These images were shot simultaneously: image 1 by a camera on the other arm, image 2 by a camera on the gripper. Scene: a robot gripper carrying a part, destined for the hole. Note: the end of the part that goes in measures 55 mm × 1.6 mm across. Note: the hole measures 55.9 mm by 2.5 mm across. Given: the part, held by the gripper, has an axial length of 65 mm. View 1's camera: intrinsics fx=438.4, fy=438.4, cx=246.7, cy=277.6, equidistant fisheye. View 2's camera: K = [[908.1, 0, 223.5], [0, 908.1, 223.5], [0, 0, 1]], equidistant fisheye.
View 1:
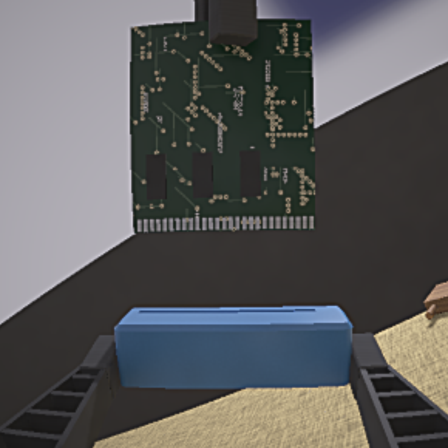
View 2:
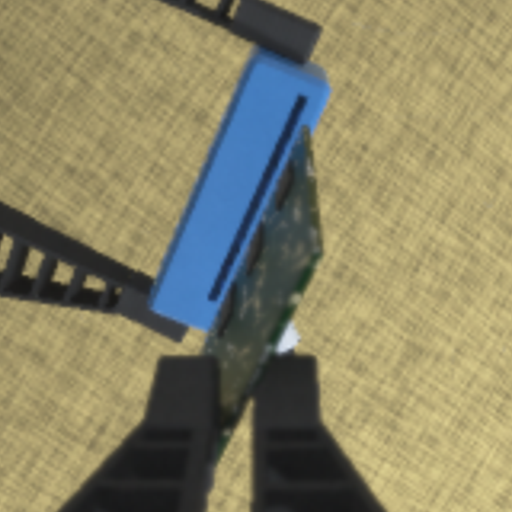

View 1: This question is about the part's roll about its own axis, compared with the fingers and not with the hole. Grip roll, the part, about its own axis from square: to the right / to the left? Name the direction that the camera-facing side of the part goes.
left

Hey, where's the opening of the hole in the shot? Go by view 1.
(225, 311)

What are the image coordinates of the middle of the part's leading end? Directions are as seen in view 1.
(222, 230)

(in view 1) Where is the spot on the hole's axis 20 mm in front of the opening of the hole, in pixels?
(224, 247)

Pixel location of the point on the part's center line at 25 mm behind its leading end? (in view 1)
(221, 147)

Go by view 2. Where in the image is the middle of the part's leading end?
(252, 242)

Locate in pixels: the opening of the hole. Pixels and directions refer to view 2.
(255, 202)

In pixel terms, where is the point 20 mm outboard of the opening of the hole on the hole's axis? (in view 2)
(253, 234)

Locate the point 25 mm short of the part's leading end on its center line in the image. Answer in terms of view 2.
(248, 294)

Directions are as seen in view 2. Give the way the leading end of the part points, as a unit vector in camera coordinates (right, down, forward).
[0.06, -0.36, 0.93]

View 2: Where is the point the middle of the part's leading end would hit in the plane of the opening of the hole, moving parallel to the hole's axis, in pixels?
(256, 202)

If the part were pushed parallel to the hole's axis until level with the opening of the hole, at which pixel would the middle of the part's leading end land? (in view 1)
(225, 311)

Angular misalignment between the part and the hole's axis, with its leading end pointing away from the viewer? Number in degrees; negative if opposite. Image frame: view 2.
0

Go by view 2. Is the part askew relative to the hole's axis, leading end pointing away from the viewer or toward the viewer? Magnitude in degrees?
0°
